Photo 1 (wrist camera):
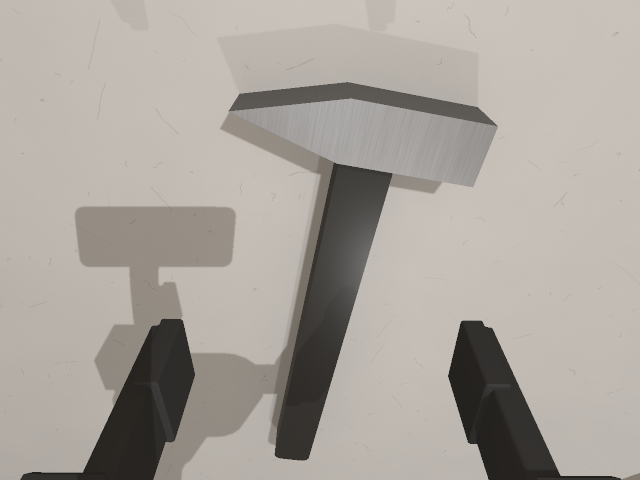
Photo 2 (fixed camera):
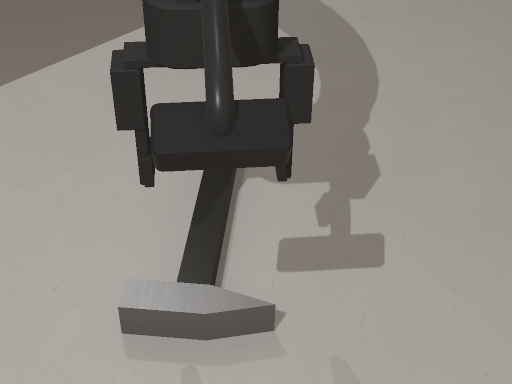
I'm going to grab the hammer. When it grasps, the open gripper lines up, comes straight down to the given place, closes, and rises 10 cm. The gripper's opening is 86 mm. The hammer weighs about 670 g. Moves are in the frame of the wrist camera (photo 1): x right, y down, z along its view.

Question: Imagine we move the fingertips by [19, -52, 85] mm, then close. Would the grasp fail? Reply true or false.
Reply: false

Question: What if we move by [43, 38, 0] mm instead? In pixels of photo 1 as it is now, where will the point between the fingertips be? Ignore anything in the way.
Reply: [454, 465]

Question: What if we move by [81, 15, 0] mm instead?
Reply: [571, 395]

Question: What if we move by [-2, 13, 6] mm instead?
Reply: [314, 382]

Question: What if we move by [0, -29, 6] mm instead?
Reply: [321, 258]

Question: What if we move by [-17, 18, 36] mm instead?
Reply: [280, 369]

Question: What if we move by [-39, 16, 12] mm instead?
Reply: [209, 386]

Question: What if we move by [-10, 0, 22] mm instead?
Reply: [294, 334]

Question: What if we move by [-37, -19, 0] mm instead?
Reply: [208, 290]
